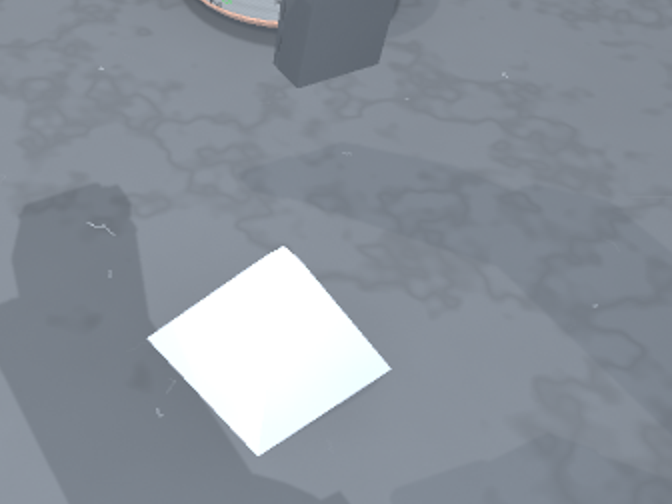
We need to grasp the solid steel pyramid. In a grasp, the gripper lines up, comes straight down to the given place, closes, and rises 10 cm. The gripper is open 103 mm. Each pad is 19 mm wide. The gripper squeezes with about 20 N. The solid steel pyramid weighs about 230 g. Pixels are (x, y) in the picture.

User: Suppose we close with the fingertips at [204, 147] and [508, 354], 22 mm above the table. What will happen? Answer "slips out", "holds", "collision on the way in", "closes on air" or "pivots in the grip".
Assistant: closes on air
